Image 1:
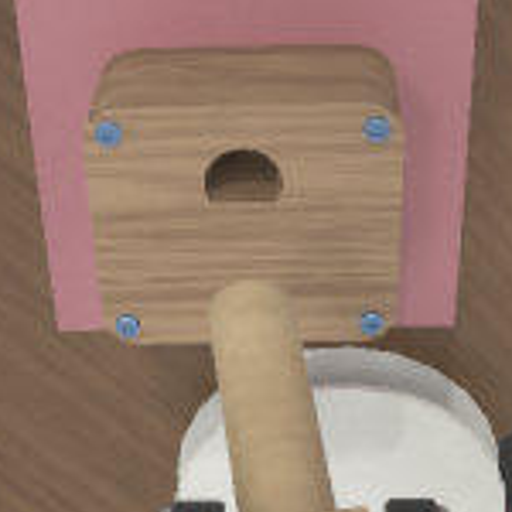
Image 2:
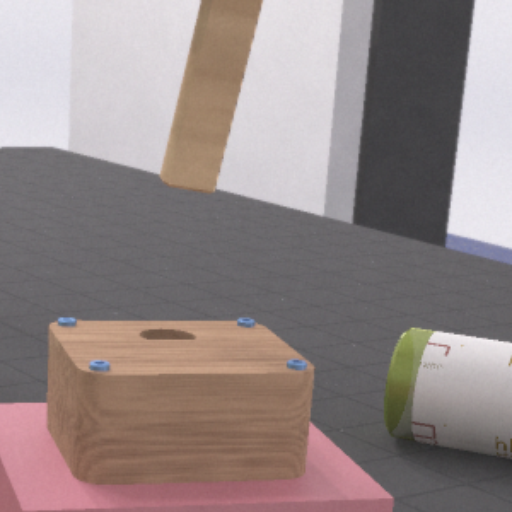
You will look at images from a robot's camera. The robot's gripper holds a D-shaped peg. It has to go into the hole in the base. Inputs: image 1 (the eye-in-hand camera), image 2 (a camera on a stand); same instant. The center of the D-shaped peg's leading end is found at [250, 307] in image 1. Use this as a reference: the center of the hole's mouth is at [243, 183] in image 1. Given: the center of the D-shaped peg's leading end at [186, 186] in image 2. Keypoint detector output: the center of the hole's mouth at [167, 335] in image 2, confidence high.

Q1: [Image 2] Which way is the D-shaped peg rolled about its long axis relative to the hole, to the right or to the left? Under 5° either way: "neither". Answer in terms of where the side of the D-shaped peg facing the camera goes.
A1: neither

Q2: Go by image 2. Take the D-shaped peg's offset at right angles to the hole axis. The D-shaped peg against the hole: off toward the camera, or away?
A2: toward the camera

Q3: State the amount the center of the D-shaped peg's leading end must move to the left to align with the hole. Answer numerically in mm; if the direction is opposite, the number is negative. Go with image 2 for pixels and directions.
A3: 2.9

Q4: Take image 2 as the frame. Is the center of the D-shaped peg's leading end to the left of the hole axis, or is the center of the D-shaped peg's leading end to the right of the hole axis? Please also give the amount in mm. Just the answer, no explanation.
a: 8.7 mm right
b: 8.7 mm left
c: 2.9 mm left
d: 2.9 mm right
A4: d

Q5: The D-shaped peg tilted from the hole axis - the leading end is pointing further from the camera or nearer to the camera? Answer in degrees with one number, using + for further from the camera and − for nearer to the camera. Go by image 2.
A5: 7.6

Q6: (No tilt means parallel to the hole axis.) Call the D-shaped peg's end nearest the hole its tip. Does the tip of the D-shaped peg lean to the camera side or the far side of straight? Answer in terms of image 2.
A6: It leans to the far side, by 7.6°.

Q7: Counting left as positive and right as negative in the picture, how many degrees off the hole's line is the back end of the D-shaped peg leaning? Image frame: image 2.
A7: -10.3°

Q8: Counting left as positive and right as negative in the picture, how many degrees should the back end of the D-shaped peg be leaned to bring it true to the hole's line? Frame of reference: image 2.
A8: 10.3°

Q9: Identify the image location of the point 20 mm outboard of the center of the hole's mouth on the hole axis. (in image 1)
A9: [240, 234]

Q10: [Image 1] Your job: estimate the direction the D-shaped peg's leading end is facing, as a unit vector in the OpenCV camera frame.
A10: [-0.15, -0.82, 0.55]

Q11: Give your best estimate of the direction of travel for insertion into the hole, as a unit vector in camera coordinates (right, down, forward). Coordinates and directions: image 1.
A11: [-0.01, -0.72, 0.69]

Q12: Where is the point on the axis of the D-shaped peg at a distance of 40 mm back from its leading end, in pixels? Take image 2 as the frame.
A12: [223, 37]

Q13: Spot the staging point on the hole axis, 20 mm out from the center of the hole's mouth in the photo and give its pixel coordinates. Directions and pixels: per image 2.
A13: [171, 265]

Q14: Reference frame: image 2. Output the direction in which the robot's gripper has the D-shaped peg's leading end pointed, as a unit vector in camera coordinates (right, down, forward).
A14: [-0.25, 0.86, 0.45]

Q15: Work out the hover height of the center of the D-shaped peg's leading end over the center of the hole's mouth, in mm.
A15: 42.0 mm

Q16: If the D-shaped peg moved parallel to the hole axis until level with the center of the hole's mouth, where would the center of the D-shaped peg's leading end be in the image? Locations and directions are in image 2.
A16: [178, 337]

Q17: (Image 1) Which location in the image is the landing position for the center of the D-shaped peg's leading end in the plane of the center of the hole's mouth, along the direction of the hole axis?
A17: [255, 192]
